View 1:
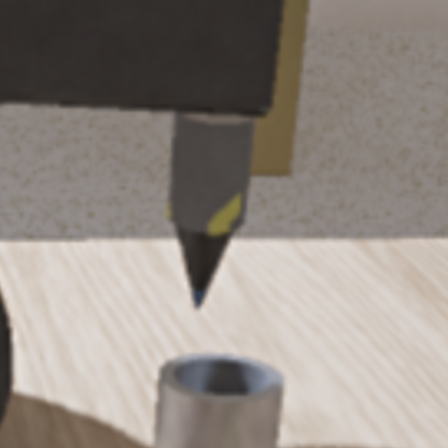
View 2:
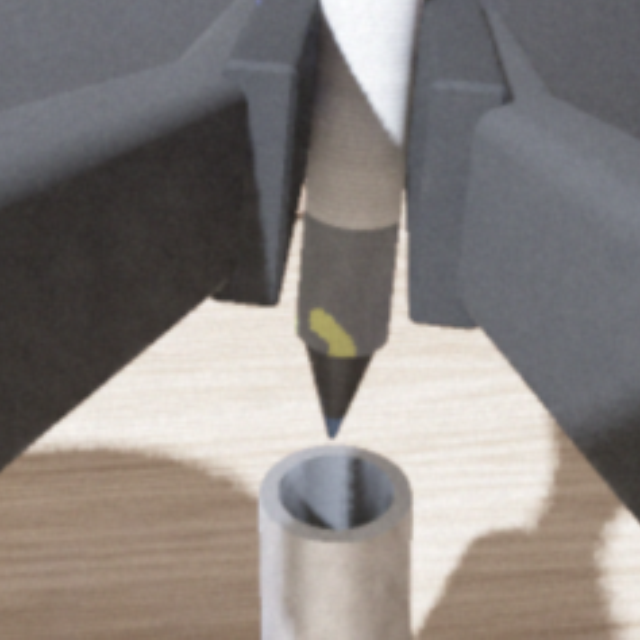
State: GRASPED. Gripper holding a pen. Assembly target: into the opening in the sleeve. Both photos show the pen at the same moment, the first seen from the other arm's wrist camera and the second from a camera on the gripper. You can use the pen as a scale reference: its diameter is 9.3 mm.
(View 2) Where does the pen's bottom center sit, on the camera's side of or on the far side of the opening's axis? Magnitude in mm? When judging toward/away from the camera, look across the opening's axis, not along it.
Camera's side, 3.7 mm
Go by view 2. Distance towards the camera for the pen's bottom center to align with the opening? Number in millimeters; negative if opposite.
-3.7
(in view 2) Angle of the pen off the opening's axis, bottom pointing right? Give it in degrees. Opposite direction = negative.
-5
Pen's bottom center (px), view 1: (197,308)
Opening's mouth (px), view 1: (221,376)
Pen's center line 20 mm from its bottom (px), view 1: (212,147)
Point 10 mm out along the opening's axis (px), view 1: (228,299)
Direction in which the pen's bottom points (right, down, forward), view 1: [-0.07, 0.82, 0.57]
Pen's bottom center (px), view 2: (331,437)
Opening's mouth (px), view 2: (335,490)
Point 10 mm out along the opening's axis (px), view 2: (335,403)
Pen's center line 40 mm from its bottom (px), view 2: (367,48)
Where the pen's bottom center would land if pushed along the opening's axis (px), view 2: (332,514)
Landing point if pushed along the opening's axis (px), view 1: (192,374)
